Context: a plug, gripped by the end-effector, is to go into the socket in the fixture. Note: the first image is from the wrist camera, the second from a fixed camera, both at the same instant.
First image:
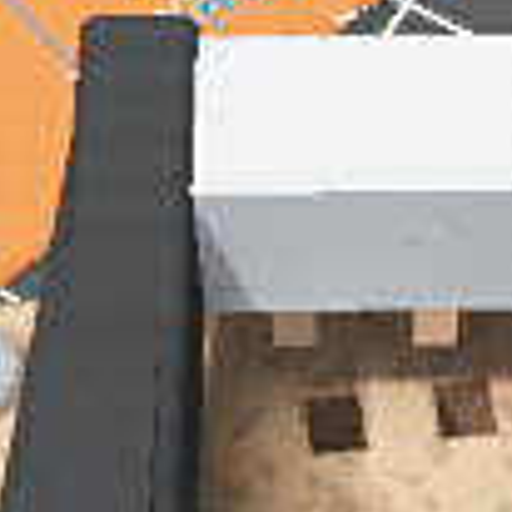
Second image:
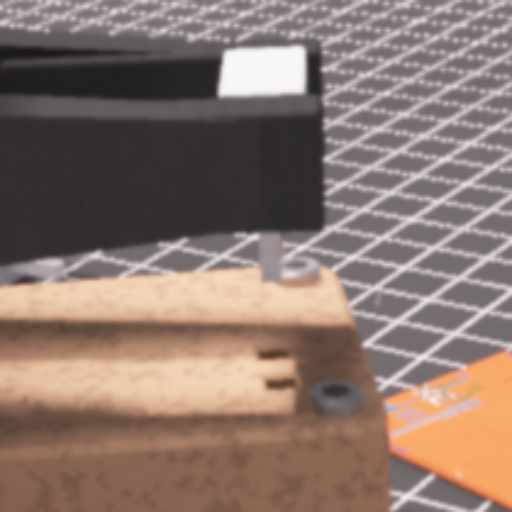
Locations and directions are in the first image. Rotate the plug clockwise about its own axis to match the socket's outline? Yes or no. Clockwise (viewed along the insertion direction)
No
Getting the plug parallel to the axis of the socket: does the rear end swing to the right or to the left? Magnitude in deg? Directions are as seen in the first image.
Right, 1.1°
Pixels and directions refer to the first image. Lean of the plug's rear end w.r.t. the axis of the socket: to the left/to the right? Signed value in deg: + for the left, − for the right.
1.1
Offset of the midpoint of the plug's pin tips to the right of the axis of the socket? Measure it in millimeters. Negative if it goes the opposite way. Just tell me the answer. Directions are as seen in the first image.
-2.3
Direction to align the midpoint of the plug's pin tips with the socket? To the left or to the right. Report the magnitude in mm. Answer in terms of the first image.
Right, 2.3 mm
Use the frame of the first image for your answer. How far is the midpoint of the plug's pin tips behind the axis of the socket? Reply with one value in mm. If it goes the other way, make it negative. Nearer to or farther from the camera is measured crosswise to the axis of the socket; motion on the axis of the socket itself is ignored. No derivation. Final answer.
-0.3
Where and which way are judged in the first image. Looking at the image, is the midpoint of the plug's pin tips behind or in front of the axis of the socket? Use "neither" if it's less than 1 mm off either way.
neither
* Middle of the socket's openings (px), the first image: (400, 412)
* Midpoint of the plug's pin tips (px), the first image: (364, 325)
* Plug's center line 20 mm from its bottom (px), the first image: (362, 143)
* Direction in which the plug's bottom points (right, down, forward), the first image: [0.02, 0.68, 0.74]
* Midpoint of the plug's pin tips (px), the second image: (272, 266)
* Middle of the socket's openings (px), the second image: (277, 366)
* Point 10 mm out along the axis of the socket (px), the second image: (273, 286)
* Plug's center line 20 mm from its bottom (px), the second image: (264, 98)
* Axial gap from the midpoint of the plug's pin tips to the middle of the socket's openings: 11.5 mm
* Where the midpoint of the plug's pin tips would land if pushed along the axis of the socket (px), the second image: (276, 358)
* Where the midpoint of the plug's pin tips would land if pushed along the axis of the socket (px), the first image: (361, 415)
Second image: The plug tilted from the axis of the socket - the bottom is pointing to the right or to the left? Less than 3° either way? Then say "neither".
neither
